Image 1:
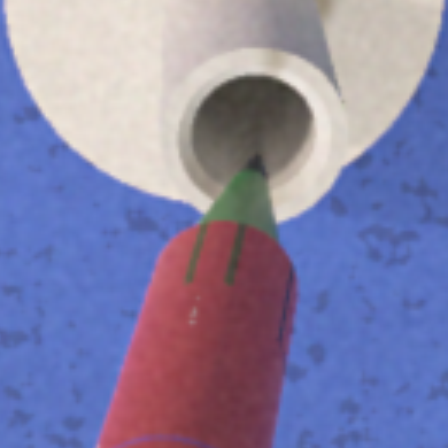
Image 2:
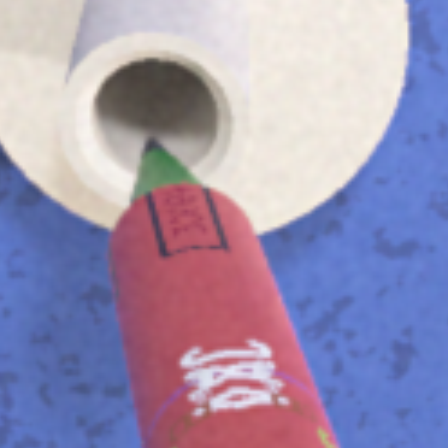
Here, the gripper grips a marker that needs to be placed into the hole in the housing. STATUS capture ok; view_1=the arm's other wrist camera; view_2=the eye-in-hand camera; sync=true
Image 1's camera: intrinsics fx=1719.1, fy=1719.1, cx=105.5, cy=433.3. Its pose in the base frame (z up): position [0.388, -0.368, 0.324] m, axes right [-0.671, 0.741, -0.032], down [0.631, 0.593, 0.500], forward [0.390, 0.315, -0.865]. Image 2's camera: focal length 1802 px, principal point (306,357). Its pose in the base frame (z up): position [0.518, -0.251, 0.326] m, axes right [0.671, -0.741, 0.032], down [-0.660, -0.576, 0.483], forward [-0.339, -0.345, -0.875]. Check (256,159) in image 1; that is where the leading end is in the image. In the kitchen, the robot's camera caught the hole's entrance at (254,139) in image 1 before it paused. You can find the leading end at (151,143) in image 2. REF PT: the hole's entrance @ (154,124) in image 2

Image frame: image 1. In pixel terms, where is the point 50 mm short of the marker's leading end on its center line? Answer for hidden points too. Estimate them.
(213,337)
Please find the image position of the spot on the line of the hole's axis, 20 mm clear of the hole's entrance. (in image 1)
(260,193)
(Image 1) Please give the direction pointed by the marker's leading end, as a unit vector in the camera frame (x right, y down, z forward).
[0.17, -0.53, 0.83]
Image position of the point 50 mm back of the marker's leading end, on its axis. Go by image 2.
(195,297)
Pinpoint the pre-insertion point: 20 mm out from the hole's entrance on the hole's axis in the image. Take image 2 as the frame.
(147,183)
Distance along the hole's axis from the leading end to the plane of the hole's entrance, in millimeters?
7.4 mm
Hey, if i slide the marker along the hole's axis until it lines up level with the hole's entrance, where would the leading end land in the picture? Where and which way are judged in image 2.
(153,123)
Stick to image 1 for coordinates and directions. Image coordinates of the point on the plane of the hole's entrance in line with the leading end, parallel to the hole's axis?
(254,140)
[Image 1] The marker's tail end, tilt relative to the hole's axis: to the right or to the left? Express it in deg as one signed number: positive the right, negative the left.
-8
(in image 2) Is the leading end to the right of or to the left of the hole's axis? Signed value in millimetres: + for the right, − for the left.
-0.1
